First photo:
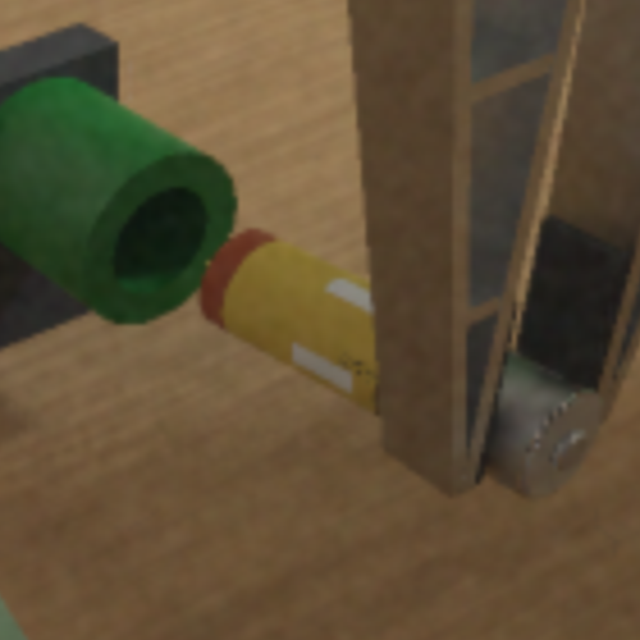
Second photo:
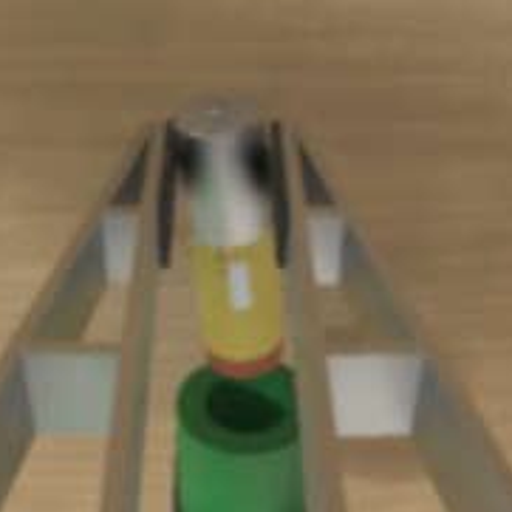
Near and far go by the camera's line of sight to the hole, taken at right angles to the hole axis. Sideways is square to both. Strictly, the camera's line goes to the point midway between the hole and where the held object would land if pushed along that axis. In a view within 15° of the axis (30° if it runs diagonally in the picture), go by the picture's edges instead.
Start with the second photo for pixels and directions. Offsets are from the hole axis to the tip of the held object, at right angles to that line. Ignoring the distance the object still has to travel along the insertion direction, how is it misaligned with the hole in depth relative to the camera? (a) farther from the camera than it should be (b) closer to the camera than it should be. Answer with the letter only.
b
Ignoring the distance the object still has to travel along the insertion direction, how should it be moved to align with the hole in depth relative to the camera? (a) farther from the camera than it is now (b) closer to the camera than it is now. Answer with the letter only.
a
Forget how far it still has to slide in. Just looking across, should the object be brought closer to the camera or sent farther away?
farther away
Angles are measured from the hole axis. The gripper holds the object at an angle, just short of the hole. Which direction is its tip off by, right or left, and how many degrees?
Right, 5.7 degrees
